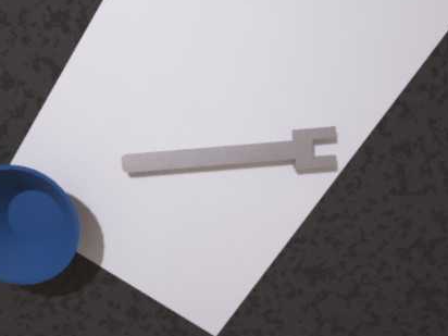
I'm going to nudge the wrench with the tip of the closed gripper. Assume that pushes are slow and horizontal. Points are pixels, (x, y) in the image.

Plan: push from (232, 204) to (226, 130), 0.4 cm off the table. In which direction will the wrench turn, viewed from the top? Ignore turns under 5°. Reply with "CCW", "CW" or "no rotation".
CW
